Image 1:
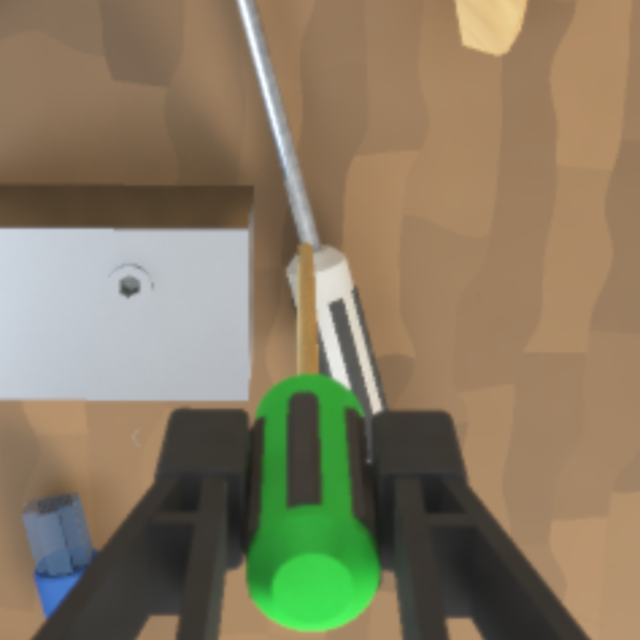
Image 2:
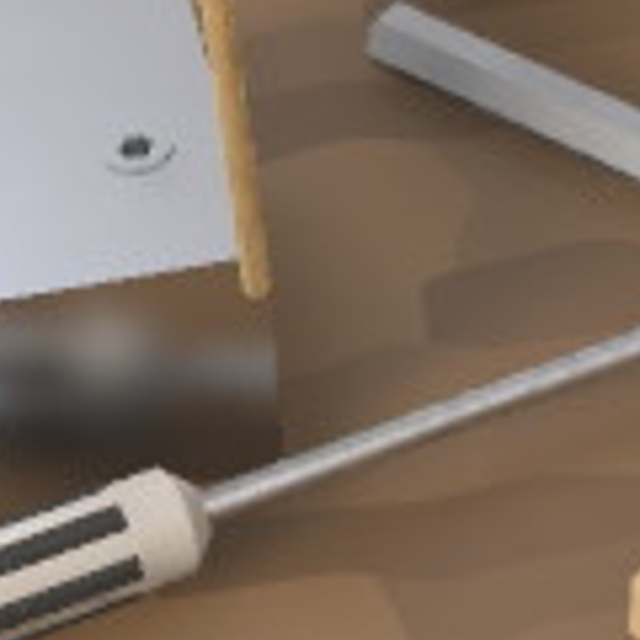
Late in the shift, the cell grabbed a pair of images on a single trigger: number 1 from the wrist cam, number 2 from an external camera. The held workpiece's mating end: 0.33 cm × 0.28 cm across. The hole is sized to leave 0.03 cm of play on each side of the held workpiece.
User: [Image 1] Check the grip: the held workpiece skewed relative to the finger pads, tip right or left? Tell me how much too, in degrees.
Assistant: 1° left
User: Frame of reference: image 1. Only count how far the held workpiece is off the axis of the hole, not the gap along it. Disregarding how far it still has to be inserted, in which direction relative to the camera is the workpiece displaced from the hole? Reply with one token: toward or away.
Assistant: toward
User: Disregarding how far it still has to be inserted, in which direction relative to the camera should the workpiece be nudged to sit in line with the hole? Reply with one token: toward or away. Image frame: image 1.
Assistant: away
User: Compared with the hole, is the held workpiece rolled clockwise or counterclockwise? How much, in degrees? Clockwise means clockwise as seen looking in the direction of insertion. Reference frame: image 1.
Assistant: Unclear from this view: probably between 6° clockwise and 33° counterclockwise. I'd look again from closer, or from another side.
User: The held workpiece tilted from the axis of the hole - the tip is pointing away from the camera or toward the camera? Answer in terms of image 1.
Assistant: Toward
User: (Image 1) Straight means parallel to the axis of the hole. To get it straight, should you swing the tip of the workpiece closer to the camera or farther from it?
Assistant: farther
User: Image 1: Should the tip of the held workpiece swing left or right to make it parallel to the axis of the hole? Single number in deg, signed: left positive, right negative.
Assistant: -1
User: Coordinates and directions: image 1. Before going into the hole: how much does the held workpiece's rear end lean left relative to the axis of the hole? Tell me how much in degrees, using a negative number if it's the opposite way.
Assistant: -1
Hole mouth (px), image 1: [129, 286]
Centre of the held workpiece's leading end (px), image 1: [305, 249]
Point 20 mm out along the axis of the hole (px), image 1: [115, 324]
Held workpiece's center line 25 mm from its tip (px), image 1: [306, 298]
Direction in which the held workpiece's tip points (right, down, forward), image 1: [-0.02, -0.30, 0.95]
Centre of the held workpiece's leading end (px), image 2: [257, 289]
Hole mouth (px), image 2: [135, 146]
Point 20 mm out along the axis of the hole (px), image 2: [119, 8]
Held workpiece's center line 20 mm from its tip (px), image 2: [237, 150]
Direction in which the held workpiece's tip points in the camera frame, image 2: [0.07, 0.78, 0.63]
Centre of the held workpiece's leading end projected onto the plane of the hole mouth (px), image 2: [259, 308]
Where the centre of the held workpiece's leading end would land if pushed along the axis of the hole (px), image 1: [305, 244]
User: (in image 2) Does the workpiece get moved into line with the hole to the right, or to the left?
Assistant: left
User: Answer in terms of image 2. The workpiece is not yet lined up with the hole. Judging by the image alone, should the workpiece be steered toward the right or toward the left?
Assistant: Toward the left
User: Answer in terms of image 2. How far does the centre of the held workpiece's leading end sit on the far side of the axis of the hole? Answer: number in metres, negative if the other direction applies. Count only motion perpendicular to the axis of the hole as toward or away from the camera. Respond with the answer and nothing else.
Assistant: -0.0322
